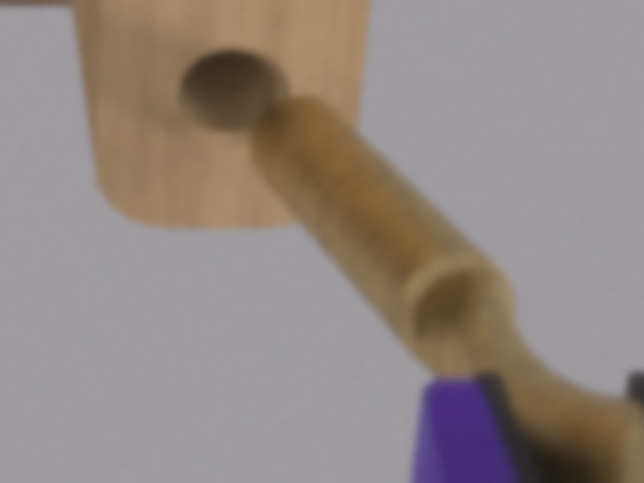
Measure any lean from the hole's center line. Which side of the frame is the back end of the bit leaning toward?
Right
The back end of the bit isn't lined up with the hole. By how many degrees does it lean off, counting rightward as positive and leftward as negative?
+11°
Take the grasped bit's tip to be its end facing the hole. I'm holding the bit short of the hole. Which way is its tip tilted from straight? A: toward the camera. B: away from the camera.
B
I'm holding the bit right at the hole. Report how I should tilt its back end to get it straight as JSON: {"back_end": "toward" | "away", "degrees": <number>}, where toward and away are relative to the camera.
{"back_end": "away", "degrees": 16}
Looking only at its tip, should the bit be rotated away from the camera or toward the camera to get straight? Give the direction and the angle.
Toward the camera, 16°
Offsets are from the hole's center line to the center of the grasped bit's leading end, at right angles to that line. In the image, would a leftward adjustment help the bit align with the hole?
Yes
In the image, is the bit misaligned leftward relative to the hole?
No
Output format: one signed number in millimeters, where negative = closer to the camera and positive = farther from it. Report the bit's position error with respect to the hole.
2.4
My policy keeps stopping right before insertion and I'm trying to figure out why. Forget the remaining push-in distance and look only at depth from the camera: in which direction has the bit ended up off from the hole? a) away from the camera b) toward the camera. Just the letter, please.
a
